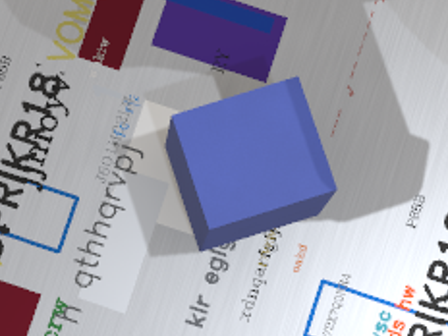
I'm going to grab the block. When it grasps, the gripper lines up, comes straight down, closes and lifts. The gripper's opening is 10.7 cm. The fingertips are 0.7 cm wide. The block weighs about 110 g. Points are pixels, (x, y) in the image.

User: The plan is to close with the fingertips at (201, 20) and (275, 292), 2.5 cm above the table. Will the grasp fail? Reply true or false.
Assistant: false
